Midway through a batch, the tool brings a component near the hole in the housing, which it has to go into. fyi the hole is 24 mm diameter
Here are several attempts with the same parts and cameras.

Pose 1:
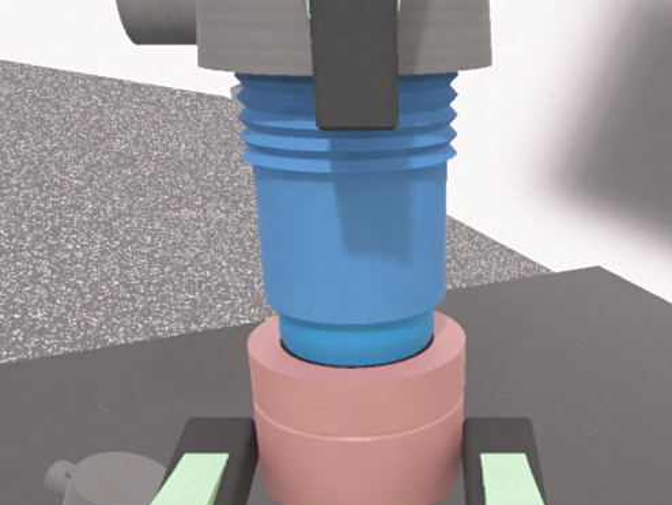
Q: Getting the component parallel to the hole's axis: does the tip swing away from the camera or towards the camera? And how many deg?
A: 0 deg
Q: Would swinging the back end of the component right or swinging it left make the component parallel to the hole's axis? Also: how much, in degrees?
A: 0 deg
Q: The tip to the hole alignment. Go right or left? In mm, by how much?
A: 0 mm
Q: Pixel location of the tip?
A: (357, 335)
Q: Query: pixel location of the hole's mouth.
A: (357, 336)
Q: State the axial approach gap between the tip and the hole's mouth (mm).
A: 0

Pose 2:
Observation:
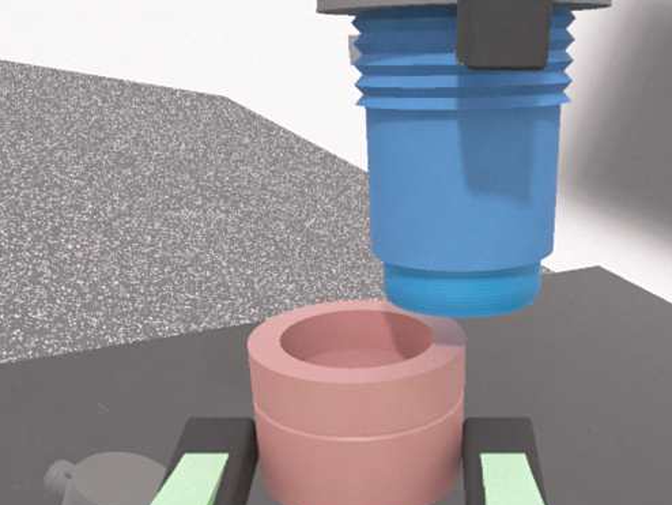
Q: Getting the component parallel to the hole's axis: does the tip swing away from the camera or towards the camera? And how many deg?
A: 3 deg away
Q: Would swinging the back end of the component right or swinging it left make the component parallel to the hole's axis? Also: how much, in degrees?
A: 1 deg right
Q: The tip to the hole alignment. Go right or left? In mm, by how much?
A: 16 mm left
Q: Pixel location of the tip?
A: (461, 294)
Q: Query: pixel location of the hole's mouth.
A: (357, 336)
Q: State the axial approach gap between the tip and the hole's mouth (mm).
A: 6

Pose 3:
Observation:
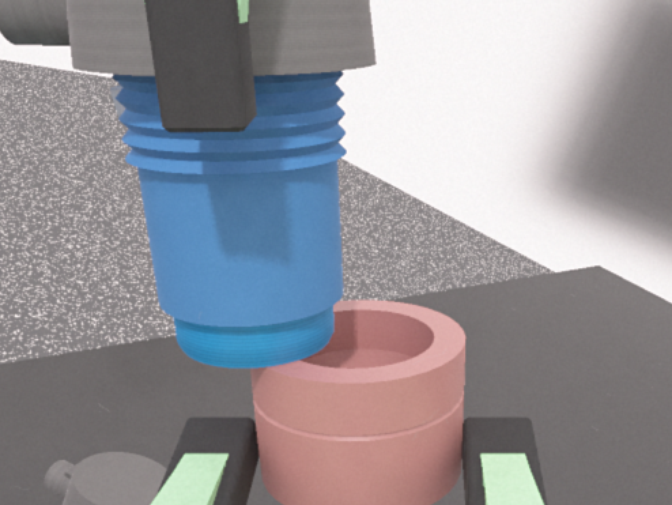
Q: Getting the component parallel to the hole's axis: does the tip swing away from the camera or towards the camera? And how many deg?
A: 0 deg
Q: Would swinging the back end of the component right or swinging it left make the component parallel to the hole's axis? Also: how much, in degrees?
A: 0 deg
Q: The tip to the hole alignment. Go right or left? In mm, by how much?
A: 15 mm right
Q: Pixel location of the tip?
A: (257, 338)
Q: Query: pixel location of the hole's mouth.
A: (357, 336)
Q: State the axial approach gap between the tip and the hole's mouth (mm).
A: 0

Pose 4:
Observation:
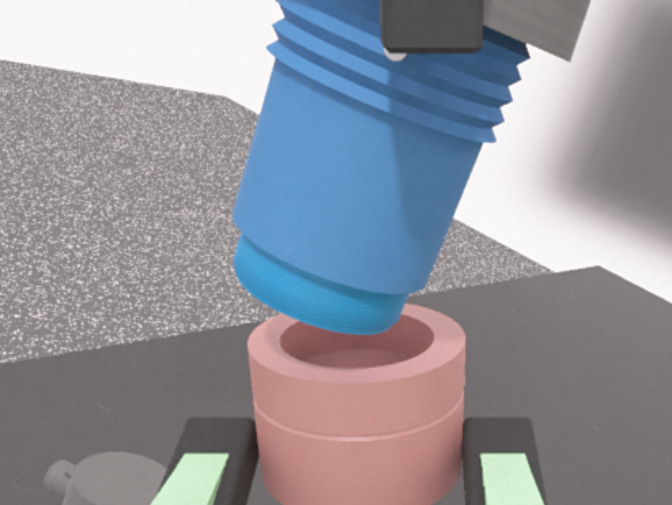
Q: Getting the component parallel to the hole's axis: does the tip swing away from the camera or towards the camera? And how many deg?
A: 3 deg towards
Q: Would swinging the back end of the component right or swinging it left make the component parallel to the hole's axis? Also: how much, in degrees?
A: 21 deg left
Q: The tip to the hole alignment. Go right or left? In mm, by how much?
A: 6 mm right
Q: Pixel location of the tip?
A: (316, 293)
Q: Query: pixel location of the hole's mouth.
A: (357, 336)
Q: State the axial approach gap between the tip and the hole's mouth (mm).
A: 11

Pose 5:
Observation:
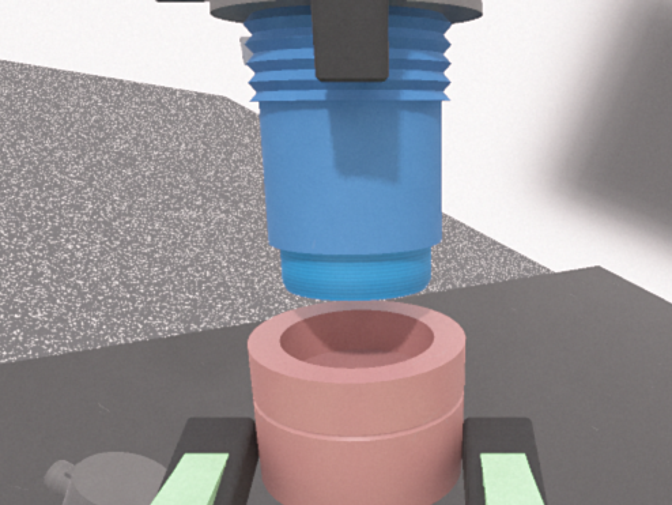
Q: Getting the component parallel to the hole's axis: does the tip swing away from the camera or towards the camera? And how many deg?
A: 7 deg away
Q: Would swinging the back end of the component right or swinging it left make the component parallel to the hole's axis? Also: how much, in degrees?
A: 0 deg
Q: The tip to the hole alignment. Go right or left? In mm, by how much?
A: 0 mm
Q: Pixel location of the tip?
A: (357, 285)
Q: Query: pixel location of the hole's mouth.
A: (357, 336)
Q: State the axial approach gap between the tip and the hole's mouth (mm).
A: 6

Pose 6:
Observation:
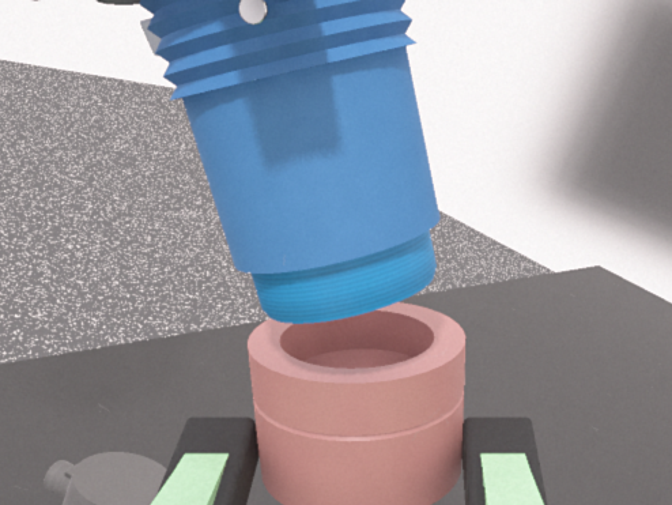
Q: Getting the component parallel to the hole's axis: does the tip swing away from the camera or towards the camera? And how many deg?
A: 4 deg away
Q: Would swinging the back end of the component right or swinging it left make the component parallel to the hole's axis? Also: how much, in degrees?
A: 12 deg right
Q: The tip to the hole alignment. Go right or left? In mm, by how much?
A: 1 mm right
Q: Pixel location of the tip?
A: (351, 292)
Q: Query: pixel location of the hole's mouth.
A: (357, 336)
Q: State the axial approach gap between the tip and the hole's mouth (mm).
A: 12

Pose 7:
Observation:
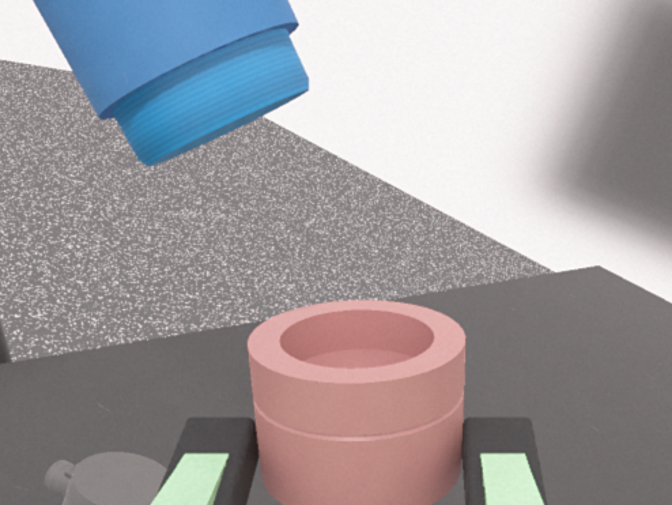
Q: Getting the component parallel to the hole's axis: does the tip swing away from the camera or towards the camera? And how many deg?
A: 9 deg away
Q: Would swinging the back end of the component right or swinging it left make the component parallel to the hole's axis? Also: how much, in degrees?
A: 23 deg right
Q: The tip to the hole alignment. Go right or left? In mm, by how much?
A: 16 mm right
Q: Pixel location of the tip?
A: (229, 128)
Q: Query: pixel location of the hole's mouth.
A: (357, 336)
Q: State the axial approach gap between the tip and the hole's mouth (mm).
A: 32
